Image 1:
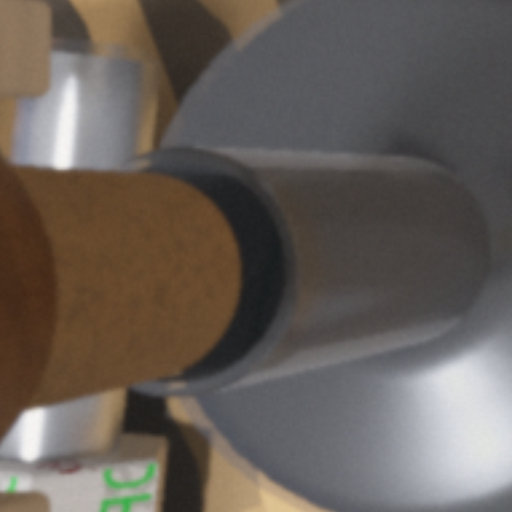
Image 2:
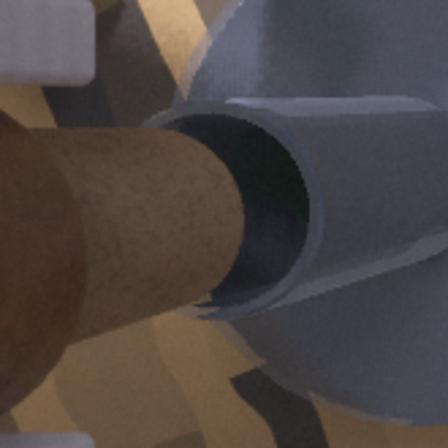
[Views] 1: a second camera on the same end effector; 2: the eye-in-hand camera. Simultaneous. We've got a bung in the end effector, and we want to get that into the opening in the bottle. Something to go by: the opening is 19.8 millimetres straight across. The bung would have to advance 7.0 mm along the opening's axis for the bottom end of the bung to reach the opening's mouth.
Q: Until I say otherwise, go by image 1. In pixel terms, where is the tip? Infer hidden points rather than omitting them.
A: (137, 276)

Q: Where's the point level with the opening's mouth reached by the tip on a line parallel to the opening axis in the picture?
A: (191, 271)

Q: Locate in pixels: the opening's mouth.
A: (176, 272)

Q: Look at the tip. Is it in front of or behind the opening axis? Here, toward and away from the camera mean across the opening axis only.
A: in front

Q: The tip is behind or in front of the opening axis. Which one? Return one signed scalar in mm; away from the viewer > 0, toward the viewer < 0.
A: -1

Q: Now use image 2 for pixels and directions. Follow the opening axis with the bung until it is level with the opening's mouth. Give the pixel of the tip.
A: (197, 212)

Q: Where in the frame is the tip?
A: (151, 219)

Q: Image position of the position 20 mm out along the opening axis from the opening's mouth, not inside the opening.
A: (62, 236)

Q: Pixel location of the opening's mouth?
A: (210, 211)

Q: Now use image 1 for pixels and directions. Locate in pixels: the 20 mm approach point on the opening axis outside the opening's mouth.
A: (1, 288)

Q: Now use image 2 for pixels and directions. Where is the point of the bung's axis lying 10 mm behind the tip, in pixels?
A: (73, 232)

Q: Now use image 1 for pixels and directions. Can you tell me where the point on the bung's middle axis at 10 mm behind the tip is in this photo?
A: (48, 285)

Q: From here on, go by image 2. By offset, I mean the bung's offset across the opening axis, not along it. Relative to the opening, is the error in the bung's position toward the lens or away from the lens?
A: Away from the lens
